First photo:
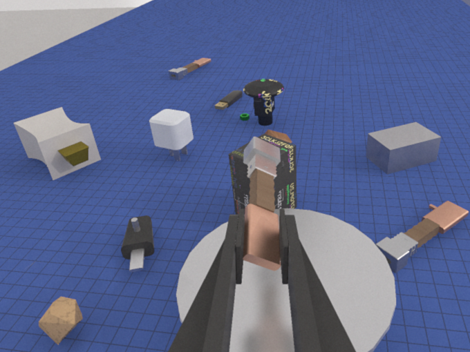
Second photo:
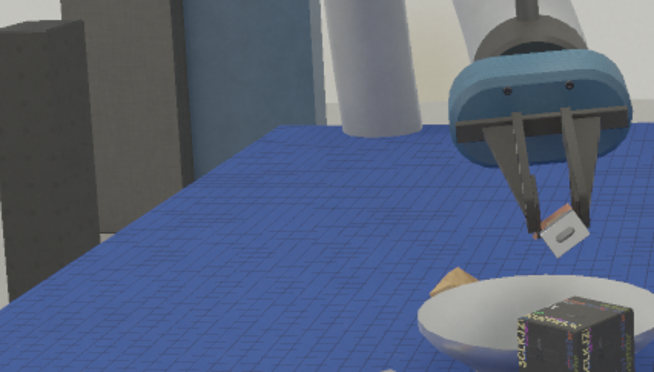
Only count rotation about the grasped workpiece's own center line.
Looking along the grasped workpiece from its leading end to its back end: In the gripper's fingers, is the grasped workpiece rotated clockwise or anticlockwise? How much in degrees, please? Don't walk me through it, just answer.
Anticlockwise, 31°
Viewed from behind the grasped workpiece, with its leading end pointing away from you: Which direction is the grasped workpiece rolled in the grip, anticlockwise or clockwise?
Clockwise
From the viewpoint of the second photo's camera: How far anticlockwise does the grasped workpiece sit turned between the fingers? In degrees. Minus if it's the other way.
31
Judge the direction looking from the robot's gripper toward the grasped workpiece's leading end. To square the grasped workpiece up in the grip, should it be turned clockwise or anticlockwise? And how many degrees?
Anticlockwise, 31°
